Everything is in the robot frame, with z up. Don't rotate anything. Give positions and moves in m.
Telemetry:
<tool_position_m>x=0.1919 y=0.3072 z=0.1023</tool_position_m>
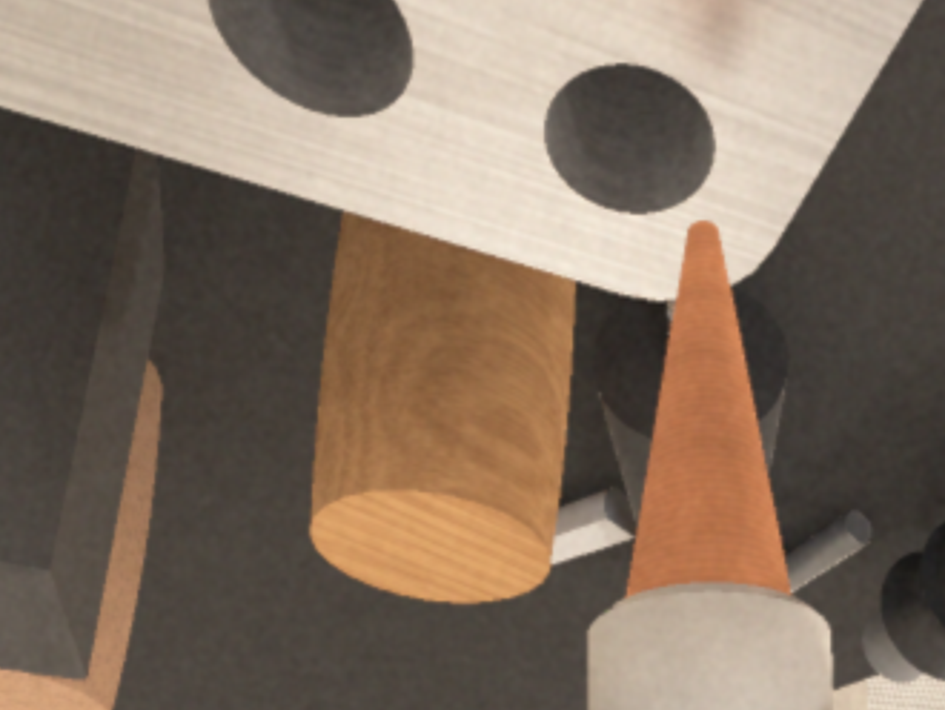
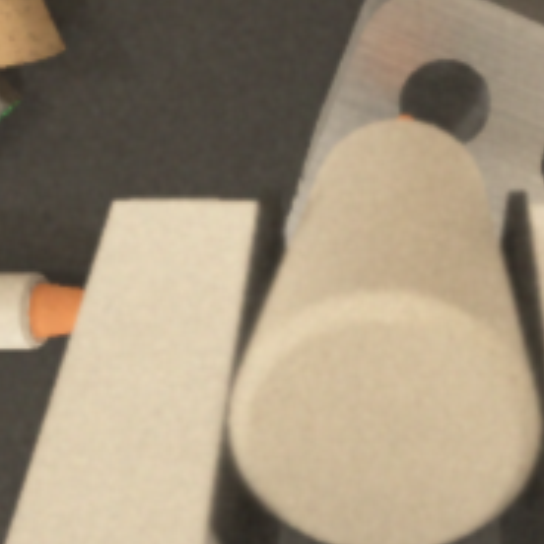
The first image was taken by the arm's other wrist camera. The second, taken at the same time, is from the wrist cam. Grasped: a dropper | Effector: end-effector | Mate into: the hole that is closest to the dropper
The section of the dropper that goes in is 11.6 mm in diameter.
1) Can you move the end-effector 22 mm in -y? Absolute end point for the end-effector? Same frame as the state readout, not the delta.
x=0.1919 y=0.2852 z=0.1023
